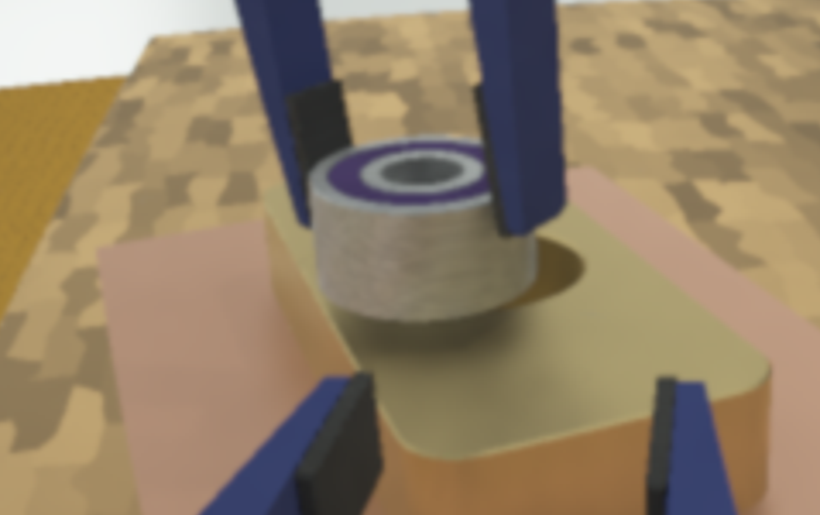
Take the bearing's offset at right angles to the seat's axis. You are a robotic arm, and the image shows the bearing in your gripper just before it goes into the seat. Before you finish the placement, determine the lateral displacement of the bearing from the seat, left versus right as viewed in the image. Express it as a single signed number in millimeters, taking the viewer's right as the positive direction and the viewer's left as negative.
-9.7 mm
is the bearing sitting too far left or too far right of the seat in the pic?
too far left
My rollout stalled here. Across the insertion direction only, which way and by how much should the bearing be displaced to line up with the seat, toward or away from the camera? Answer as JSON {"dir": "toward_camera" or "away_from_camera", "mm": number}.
{"dir": "away_from_camera", "mm": 13.2}
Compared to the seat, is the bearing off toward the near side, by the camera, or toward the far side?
Toward the near side, 13.2 mm.
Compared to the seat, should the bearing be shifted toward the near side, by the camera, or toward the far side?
Toward the far side, 13.2 mm.
